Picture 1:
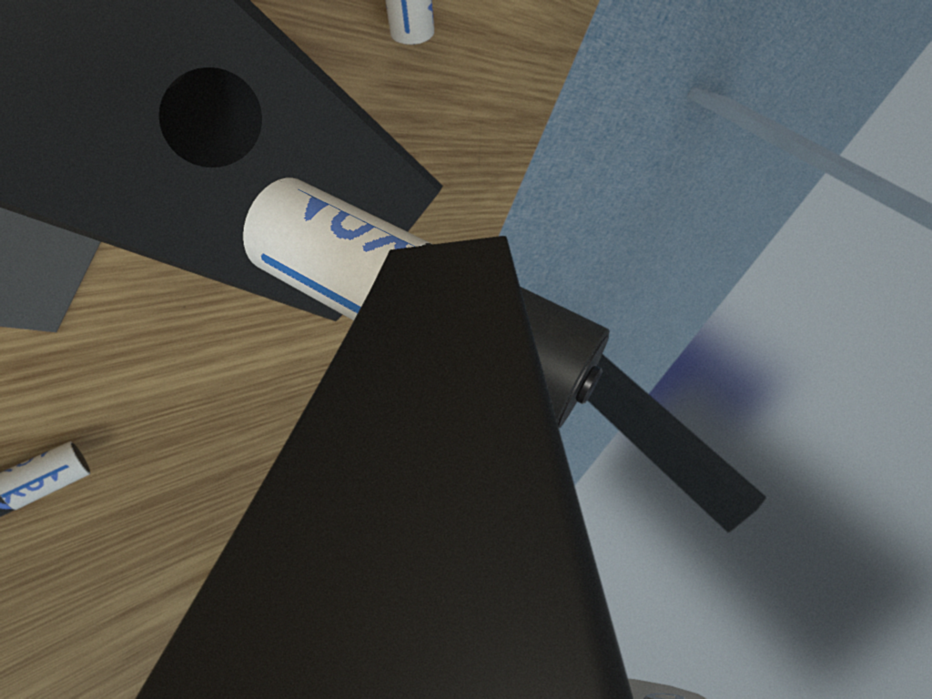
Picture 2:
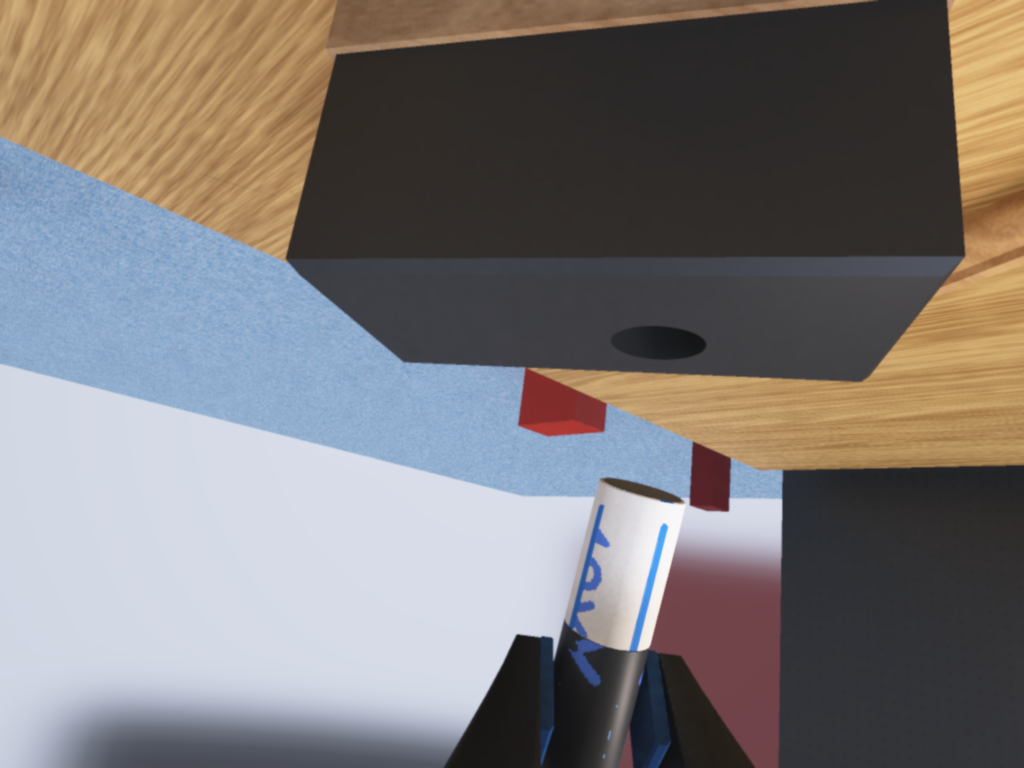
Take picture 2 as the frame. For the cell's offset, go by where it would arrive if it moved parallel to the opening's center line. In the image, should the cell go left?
No
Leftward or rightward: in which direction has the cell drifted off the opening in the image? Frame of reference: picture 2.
Leftward
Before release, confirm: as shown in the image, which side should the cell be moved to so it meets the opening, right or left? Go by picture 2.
Right
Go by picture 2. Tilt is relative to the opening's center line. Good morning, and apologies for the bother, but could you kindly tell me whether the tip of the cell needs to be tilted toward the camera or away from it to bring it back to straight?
Away
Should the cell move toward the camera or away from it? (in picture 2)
away
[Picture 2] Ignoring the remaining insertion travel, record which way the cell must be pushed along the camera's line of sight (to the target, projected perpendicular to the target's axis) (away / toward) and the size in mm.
Away, 3.5 mm
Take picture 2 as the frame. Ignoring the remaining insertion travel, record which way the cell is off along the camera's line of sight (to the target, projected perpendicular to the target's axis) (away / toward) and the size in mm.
Toward, 3.5 mm
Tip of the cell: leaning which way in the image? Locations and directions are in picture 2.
Right
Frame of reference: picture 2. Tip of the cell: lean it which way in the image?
Left
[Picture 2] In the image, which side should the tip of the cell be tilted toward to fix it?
Left
